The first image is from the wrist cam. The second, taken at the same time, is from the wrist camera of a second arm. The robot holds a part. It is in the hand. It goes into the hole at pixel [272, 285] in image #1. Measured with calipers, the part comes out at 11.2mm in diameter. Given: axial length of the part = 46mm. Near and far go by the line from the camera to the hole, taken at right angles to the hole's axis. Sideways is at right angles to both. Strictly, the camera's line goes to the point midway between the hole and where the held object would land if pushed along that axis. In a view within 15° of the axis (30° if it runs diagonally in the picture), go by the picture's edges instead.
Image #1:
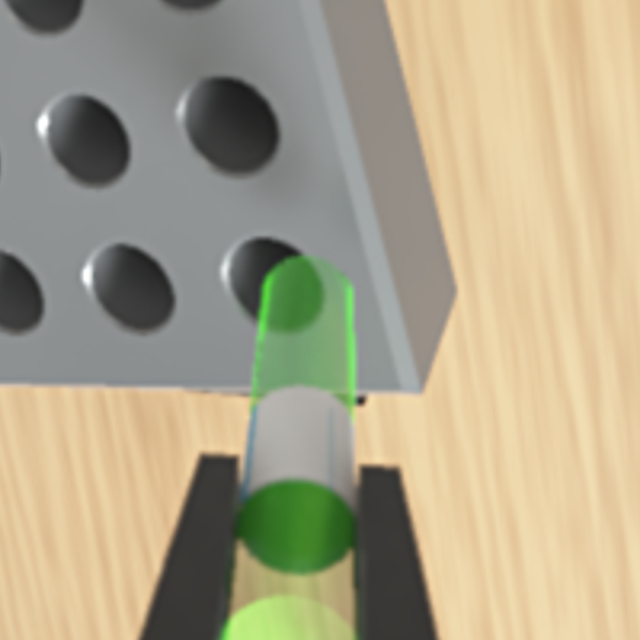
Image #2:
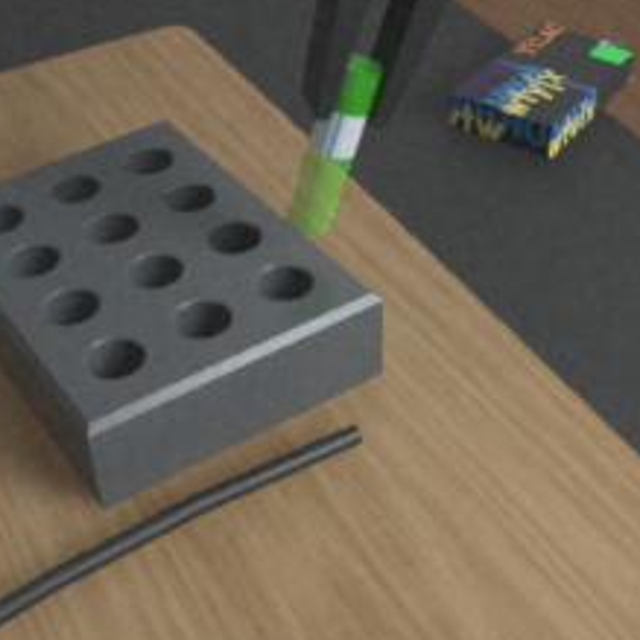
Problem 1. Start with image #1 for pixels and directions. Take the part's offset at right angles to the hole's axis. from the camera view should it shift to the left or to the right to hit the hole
to the left

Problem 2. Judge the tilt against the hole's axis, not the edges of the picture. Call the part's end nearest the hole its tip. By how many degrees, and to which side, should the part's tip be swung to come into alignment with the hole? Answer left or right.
16 degrees, right

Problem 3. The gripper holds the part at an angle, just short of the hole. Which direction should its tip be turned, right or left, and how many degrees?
Right, 16 degrees

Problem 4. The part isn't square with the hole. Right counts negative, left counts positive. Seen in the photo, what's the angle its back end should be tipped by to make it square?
16°

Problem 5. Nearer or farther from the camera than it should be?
nearer

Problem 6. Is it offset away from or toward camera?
Toward
